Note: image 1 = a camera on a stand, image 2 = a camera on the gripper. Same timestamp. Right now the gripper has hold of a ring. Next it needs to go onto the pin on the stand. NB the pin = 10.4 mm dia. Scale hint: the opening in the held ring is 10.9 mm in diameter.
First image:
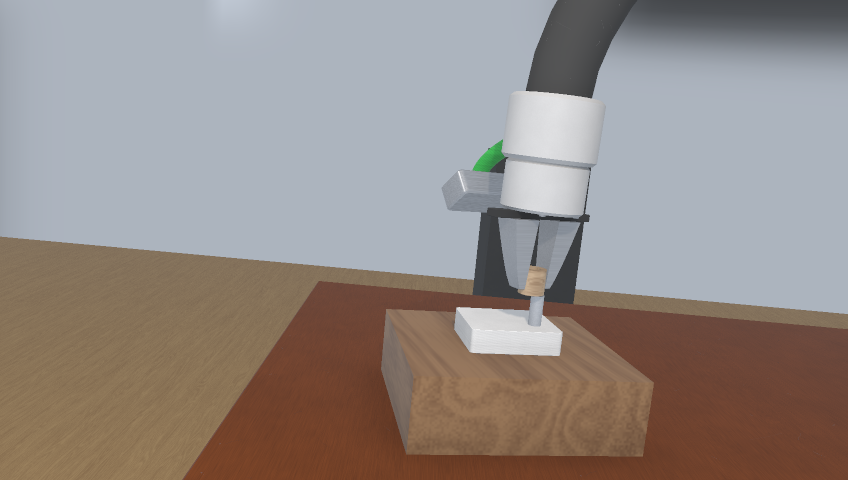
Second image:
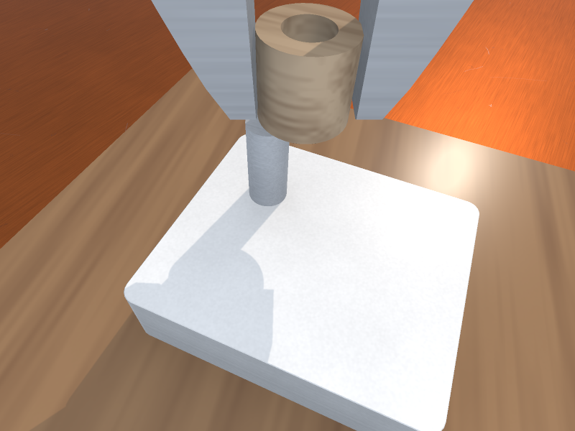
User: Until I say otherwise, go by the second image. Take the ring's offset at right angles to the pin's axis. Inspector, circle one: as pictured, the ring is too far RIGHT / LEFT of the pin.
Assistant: Right

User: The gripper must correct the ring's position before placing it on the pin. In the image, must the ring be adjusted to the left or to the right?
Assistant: To the left

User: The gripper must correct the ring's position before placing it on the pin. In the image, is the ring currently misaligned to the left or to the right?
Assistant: To the right
